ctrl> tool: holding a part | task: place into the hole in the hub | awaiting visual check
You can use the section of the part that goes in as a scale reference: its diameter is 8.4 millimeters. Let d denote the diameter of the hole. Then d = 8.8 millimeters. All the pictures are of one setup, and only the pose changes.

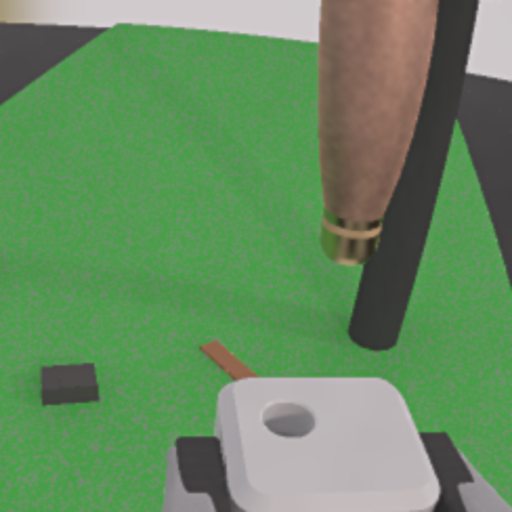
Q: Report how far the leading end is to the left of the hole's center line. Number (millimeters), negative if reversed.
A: -4
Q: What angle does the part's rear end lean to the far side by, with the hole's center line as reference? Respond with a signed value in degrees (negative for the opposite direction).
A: -0.8
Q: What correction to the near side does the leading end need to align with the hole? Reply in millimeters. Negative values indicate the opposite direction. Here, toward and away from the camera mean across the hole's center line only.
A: 2

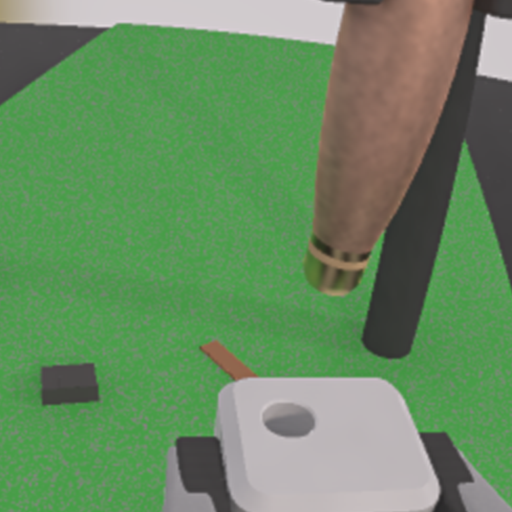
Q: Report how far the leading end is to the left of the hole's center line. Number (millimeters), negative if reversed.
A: -2
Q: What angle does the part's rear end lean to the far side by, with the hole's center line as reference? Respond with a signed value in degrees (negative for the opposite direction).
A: -0.1
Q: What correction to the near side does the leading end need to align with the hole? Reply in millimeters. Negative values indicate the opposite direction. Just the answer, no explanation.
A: -4

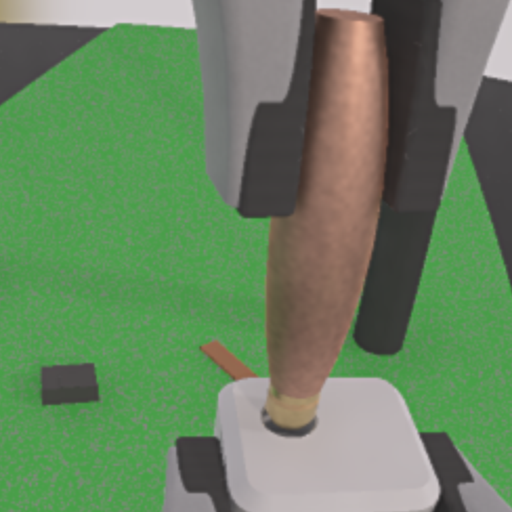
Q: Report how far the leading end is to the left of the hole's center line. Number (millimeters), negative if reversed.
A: 0
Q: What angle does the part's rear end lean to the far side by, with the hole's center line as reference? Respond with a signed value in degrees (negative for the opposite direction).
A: 0.0
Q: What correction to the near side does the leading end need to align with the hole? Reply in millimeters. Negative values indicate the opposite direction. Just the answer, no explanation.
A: 0

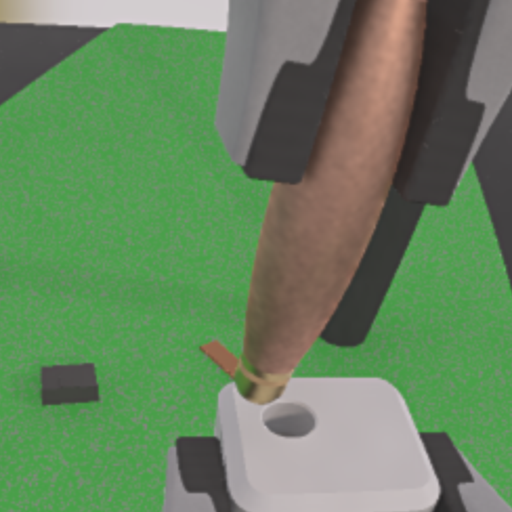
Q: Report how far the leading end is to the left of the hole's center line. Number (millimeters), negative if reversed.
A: 6
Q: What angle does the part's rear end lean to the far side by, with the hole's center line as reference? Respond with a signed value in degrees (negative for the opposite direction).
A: -1.7

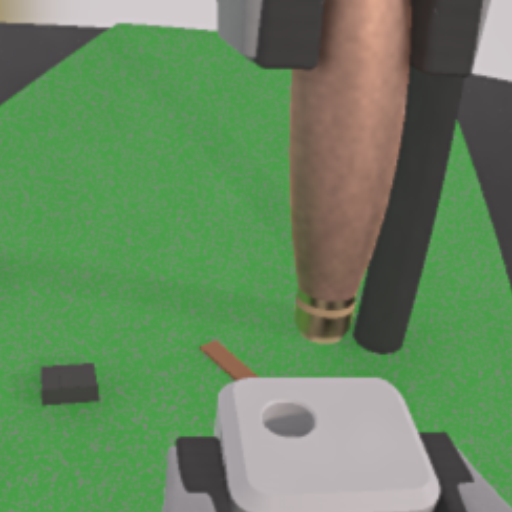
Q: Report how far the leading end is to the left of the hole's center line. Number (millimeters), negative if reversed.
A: -2
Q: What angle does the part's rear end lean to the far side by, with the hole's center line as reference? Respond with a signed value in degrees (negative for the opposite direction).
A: 3.4
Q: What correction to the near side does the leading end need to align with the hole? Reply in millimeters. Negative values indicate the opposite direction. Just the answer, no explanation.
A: -3

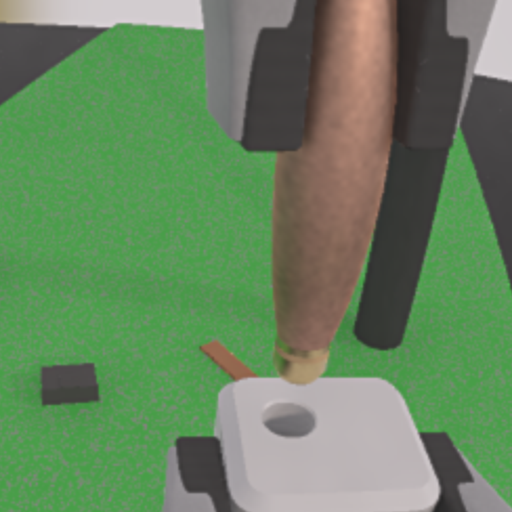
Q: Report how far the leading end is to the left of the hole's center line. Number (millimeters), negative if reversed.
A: 0
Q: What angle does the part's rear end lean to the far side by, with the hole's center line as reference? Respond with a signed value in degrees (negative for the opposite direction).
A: -1.4
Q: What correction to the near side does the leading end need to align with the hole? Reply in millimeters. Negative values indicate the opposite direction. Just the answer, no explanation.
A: 0

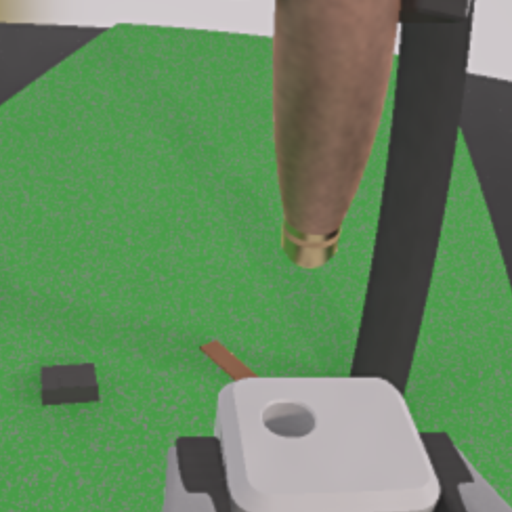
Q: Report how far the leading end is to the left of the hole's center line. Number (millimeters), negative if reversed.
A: 2
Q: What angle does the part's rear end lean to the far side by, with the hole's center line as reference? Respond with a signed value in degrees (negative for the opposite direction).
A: -14.6
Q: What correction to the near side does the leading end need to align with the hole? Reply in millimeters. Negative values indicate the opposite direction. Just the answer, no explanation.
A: 5

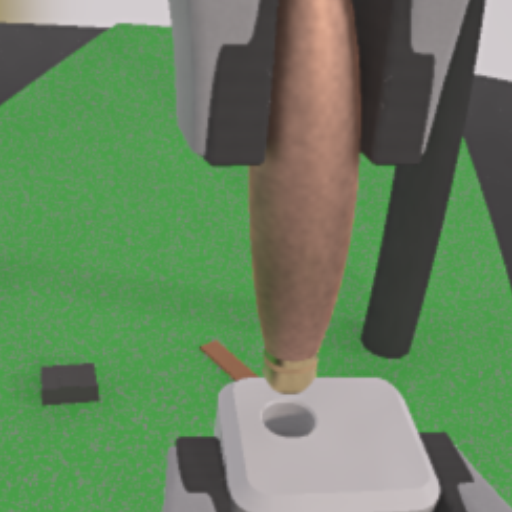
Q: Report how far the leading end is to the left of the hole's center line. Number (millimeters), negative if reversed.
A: 1
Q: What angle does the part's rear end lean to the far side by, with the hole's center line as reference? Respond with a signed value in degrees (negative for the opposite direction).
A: -1.9
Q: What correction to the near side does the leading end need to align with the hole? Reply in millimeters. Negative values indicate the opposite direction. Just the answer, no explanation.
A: 1
